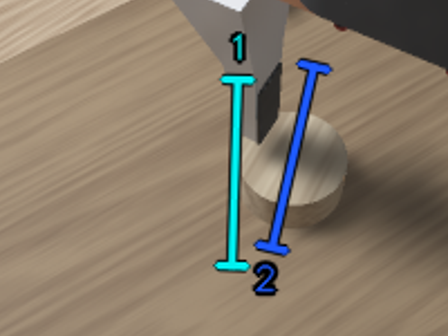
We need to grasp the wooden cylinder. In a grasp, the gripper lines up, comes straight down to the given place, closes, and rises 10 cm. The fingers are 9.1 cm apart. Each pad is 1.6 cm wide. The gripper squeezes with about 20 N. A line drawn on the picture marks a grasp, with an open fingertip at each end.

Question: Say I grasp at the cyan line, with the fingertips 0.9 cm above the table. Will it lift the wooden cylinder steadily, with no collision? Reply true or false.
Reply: false
